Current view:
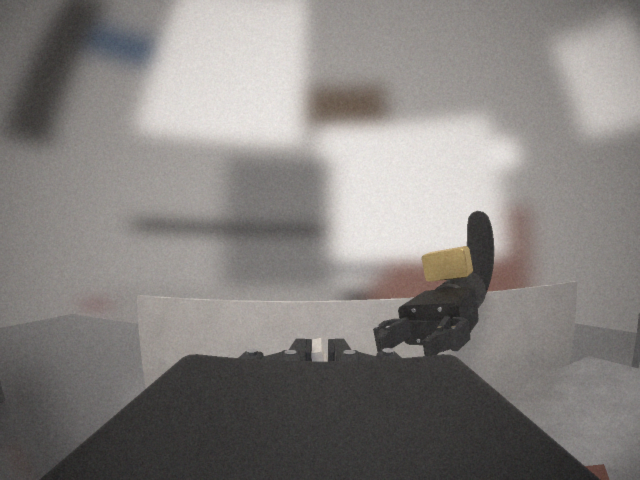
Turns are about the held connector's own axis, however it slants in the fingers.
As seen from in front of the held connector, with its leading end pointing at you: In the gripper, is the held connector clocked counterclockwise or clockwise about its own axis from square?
clockwise
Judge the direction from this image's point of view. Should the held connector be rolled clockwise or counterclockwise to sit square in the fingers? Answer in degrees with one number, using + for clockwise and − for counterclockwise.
11.8
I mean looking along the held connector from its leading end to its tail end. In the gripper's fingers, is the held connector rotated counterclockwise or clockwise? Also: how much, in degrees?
11.8° clockwise
